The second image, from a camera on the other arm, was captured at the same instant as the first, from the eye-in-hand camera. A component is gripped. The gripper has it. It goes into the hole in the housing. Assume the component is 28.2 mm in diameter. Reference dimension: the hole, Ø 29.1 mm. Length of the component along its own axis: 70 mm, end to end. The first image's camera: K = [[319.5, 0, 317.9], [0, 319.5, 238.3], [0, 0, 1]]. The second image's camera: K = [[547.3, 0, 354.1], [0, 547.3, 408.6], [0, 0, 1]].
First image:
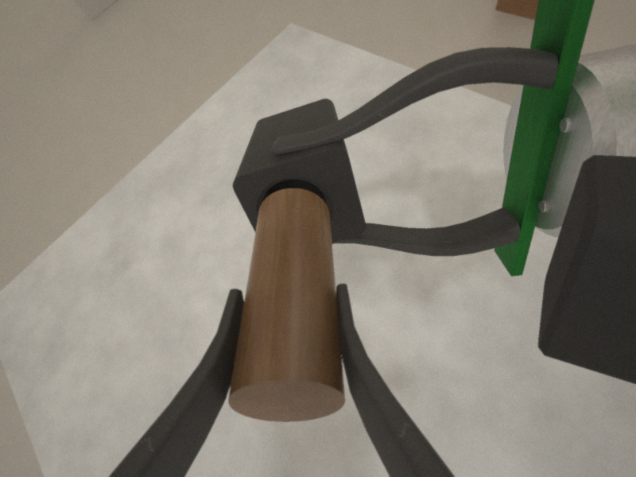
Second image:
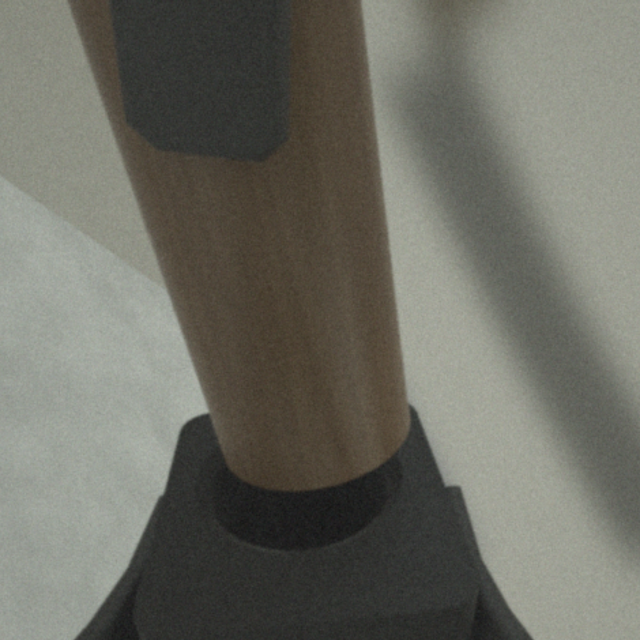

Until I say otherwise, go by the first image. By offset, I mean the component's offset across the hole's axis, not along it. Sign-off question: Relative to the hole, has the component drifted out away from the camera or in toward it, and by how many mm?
In toward the camera, 3.3 mm
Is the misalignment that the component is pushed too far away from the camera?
No
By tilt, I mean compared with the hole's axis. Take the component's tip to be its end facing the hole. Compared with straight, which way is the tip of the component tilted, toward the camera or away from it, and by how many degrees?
Toward the camera, 8°
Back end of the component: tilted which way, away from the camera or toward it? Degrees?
Away from the camera, 8°
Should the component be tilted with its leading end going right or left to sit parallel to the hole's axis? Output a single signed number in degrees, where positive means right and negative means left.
0
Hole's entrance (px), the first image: (294, 212)
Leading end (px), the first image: (294, 217)
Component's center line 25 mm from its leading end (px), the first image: (292, 264)
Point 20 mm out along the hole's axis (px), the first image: (293, 240)
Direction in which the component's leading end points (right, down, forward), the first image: [-0.03, -0.70, 0.72]
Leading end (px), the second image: (316, 428)
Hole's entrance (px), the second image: (299, 473)
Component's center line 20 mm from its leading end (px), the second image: (288, 303)
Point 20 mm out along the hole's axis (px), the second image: (289, 364)
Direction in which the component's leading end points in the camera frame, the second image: [0.15, 0.84, 0.52]
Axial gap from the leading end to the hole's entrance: 9.3 mm
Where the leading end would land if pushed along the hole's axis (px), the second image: (319, 476)
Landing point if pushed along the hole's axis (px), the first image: (294, 205)
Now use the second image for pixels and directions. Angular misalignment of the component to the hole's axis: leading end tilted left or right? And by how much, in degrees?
7° right
